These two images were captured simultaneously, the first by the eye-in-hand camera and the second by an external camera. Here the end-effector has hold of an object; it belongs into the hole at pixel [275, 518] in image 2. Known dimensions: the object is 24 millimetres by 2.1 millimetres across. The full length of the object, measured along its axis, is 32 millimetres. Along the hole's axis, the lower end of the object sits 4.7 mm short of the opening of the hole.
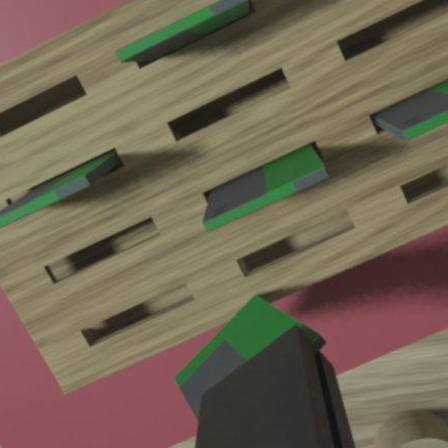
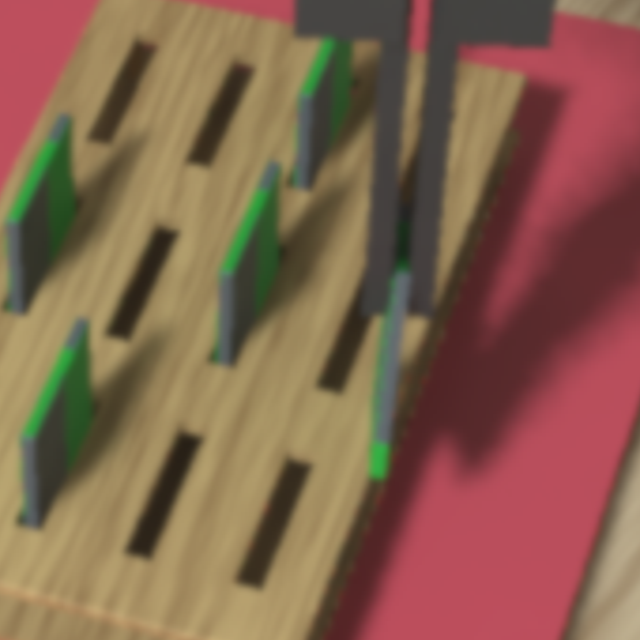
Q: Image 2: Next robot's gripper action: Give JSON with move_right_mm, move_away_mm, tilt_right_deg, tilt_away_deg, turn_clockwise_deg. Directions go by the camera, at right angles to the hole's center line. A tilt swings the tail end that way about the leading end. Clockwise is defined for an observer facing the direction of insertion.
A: {"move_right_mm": -13.8, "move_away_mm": -12.1, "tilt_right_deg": -3, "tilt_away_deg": -23, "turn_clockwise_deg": 14}
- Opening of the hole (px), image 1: (137, 315)
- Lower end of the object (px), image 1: (218, 338)
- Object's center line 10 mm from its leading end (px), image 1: (232, 352)
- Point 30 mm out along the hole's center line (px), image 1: (101, 399)
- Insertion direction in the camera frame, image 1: [0.00, -0.18, 0.98]
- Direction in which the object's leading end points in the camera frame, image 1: [-0.33, 0.04, 0.94]
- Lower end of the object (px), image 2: (377, 438)
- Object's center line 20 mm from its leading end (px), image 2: (393, 314)
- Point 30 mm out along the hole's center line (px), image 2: (281, 382)
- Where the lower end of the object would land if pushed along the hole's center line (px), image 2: (375, 459)
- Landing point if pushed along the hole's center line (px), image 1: (219, 327)
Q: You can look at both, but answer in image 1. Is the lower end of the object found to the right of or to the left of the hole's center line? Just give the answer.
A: Right
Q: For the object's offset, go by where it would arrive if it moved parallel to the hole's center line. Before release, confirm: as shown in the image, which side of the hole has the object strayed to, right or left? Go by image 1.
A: Right
